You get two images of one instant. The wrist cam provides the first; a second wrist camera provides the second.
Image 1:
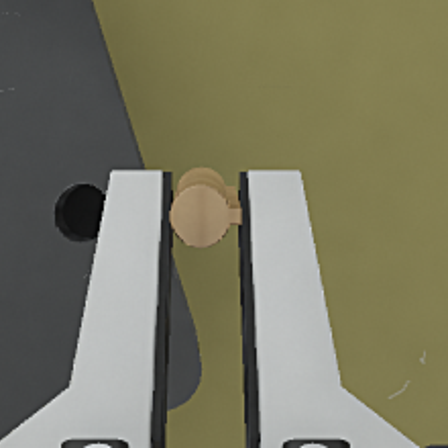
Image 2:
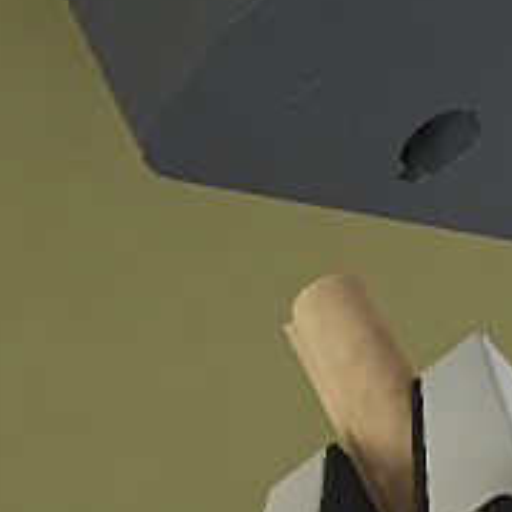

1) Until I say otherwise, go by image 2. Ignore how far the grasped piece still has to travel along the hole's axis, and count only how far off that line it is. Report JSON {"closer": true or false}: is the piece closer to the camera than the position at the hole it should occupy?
{"closer": false}
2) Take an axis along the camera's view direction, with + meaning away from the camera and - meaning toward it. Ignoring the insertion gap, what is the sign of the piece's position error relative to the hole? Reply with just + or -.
+
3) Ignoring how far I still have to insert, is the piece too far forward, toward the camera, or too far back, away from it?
It's too far back.
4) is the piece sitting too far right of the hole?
no
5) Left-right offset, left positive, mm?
17.8 mm
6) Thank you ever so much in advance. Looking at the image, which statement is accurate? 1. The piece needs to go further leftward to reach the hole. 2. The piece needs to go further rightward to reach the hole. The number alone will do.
2
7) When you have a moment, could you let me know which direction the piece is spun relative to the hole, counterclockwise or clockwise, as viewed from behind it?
Clockwise
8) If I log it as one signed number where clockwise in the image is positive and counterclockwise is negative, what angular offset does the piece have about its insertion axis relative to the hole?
18°
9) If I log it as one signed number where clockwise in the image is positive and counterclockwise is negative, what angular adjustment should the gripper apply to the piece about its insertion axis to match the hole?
-18°
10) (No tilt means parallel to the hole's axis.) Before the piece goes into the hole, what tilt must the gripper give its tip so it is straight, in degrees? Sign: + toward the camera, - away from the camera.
+6°
